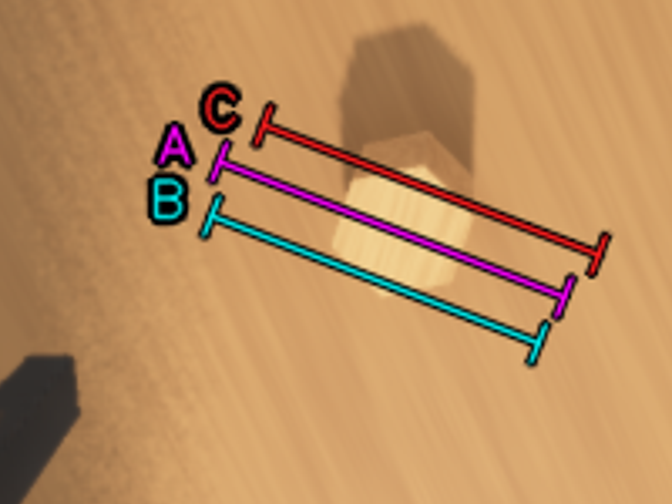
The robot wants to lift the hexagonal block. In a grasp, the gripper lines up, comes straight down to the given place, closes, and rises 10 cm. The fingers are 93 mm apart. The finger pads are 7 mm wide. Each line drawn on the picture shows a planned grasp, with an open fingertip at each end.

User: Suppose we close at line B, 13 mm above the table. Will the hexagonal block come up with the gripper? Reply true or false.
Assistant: false
